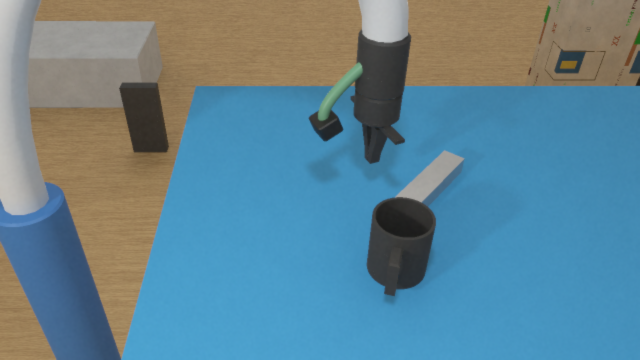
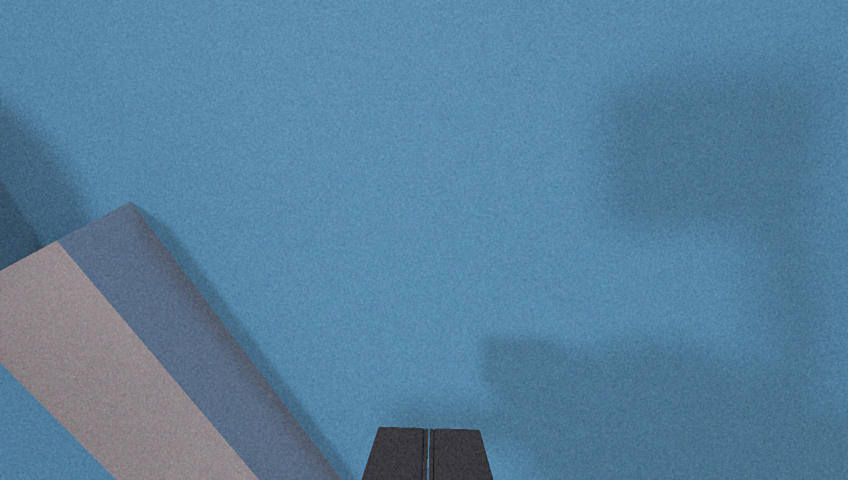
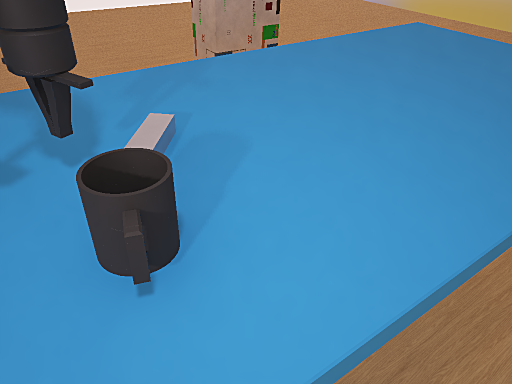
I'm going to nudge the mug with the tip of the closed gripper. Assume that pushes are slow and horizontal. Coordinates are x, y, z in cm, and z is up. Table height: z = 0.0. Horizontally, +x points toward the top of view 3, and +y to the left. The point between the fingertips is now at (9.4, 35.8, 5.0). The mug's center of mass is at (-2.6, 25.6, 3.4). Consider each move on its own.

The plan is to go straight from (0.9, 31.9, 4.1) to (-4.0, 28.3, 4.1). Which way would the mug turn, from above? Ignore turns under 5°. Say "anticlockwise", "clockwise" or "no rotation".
anticlockwise

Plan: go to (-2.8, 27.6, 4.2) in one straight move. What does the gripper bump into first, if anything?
The mug

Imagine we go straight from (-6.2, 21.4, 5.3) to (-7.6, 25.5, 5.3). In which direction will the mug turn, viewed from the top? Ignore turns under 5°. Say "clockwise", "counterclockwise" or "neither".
clockwise
